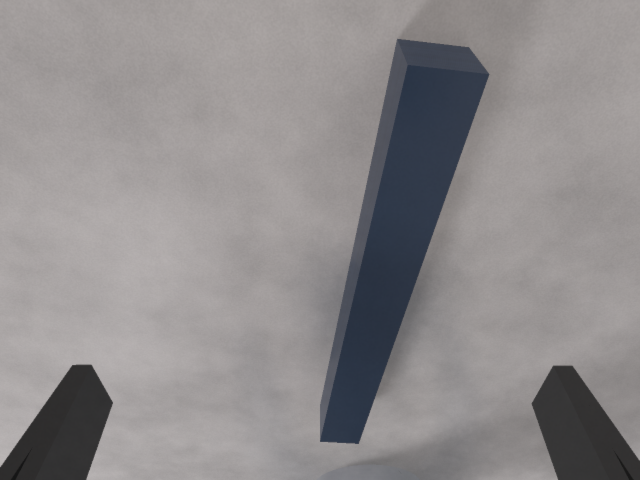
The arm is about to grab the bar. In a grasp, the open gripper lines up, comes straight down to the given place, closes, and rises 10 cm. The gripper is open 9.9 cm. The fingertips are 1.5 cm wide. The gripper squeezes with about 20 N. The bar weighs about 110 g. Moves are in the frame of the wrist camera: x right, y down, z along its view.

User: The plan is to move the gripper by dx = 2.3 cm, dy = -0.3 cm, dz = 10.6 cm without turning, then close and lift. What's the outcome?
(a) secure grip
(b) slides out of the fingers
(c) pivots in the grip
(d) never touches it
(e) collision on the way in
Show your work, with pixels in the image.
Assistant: Open fingertips: [263, 305] and [479, 305]
Their height above the table: 1.3 cm
Way in: clear.
The fingers overlap it by 1.1 cm from their tips.
Width at the pads: 2.5 cm
Once gripped, the pads press on it head-on.
Weight: about 110 g
Center of mass: [372, 303], 0.1 cm horizontally from the middle of where it's gripped
The pads can hold that.
Answer: a

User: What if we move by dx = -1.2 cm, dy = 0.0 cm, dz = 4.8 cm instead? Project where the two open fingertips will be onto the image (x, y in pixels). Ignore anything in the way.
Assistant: [135, 338] and [434, 338]

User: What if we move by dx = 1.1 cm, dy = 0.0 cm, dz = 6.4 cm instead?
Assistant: [215, 328] and [485, 329]
